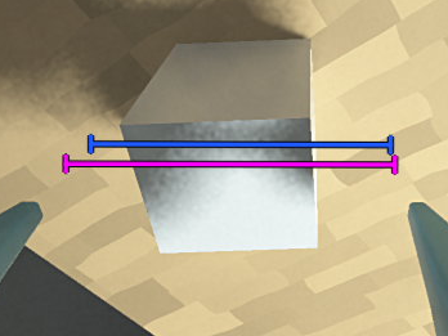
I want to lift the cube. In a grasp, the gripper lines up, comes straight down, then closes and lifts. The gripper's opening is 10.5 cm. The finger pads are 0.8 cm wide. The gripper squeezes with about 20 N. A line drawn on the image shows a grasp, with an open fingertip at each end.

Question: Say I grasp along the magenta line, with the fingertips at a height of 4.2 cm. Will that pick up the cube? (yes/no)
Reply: yes
